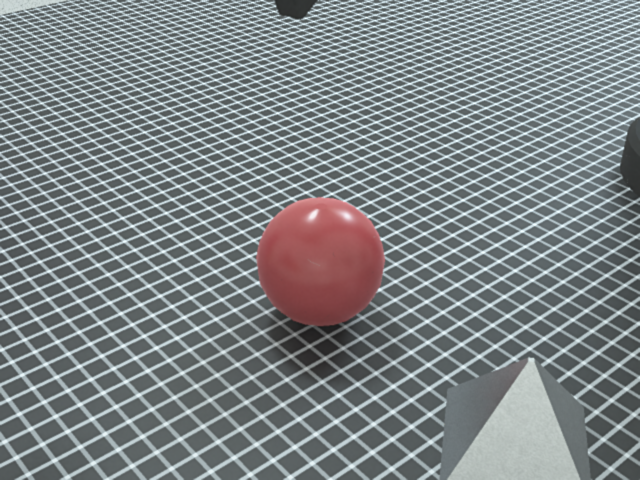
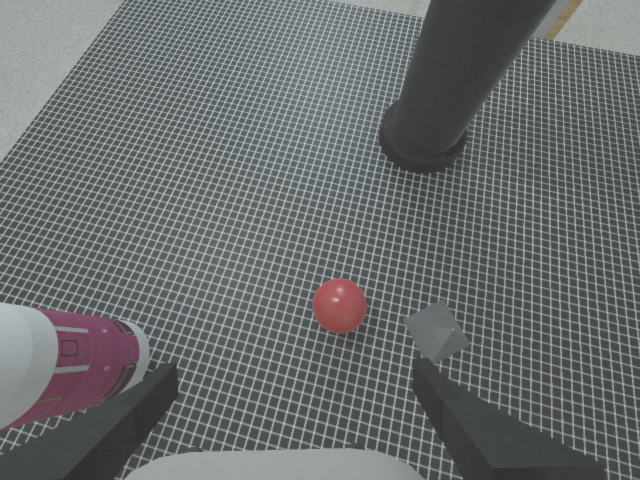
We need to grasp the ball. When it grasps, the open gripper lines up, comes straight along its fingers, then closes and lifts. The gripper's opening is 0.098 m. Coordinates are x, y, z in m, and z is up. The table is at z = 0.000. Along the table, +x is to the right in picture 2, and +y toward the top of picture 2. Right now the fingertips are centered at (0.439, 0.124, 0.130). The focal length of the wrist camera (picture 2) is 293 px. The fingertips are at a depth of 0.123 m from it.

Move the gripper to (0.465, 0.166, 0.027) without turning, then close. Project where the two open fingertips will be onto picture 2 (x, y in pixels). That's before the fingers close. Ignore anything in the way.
(278, 308) and (400, 306)

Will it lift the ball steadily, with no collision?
Yes
